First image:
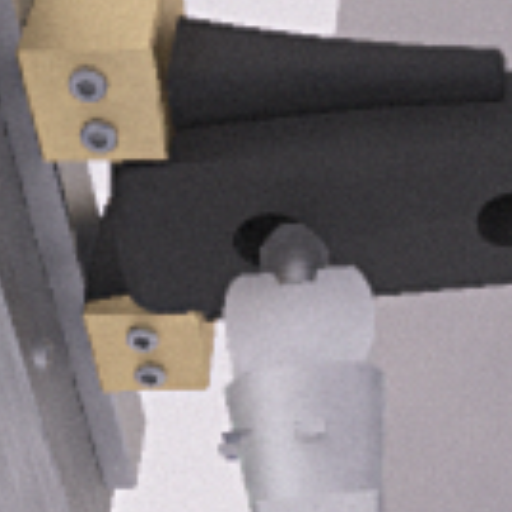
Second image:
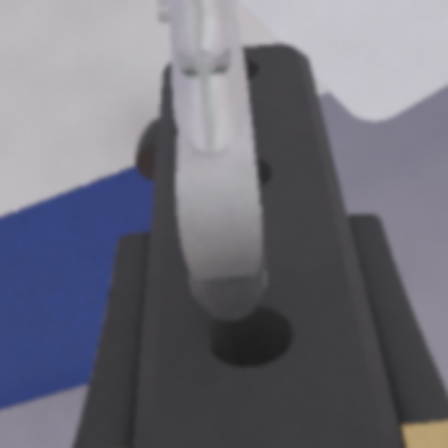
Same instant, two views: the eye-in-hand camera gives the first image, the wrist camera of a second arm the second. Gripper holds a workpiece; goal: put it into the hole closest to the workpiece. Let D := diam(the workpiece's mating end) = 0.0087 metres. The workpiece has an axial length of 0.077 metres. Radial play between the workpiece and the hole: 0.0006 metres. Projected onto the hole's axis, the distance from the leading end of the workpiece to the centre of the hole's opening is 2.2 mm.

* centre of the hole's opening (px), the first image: (269, 240)
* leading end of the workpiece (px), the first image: (292, 238)
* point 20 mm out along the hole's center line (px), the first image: (277, 344)
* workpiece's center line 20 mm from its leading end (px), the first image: (302, 343)
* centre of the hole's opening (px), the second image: (250, 335)
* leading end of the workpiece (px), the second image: (230, 303)
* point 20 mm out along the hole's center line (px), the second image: (237, 189)
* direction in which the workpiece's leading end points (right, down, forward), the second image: [0.06, 0.89, 0.45]
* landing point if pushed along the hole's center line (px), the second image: (232, 318)
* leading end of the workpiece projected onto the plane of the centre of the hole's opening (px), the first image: (291, 228)
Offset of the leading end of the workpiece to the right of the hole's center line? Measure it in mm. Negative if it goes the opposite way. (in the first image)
3.1
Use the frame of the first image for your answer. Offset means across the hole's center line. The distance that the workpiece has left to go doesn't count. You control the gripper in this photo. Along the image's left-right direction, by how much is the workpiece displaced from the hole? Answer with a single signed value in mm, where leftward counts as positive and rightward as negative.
-3.1 mm
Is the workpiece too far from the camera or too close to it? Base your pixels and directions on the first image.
Too close to the camera, by 2.0 mm.
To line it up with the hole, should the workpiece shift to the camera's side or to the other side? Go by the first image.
the other side
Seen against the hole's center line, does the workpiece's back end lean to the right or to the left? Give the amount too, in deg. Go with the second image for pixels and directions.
0.0°
